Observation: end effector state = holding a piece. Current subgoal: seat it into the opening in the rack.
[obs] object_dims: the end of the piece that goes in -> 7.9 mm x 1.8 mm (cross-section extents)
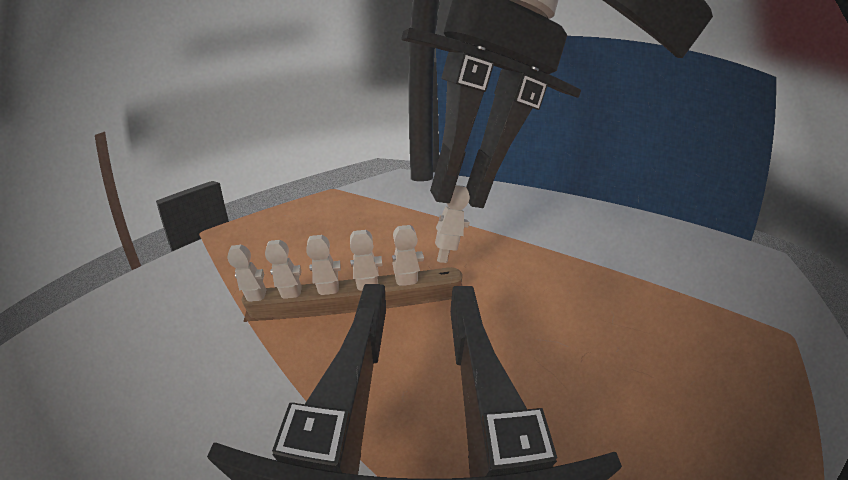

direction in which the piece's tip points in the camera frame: [-0.17, 0.92, 0.35]

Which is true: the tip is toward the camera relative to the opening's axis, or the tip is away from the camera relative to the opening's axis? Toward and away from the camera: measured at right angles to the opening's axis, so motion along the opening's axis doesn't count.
away

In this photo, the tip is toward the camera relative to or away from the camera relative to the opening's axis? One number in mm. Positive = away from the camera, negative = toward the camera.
3.9
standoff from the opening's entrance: 6.8 mm
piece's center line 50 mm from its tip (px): (458, 191)

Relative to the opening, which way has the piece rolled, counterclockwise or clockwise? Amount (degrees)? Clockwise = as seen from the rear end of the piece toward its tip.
Can't tell exactly from this view: somewhere between 8.0 degrees clockwise and 22.0 degrees counterclockwise. I'd look again from closer, or from another side.
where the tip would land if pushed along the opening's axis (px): (442, 269)
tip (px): (442, 262)

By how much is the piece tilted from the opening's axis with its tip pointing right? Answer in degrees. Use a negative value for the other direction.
-8.2

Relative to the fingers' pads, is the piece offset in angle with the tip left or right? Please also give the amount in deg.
right, 0.3 degrees

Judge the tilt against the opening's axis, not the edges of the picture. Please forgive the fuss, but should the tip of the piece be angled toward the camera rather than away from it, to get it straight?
No

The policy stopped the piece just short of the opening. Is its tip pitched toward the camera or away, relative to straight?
Its tip is pitched toward the camera.

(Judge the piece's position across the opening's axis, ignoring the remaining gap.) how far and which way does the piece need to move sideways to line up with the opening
1.9 mm right
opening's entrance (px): (444, 273)
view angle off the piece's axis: 66.9 degrees
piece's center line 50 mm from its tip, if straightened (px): (446, 198)
